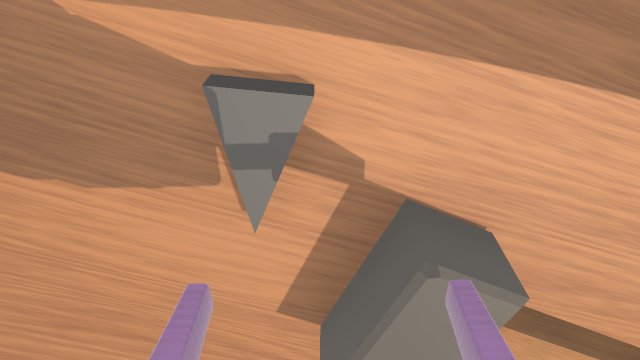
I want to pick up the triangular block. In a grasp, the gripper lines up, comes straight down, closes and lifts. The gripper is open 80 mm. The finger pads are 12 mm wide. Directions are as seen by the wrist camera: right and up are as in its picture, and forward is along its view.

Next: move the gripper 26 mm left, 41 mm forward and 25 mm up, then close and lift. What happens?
It's held firmly, and lifts cleanly.

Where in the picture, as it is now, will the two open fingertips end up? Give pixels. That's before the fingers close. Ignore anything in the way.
[177, 211] and [358, 208]

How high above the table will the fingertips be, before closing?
8 mm

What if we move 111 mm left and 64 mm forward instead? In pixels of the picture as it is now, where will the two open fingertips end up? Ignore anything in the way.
[22, 258] and [181, 255]

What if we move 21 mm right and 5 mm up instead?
[271, 280] and [508, 277]
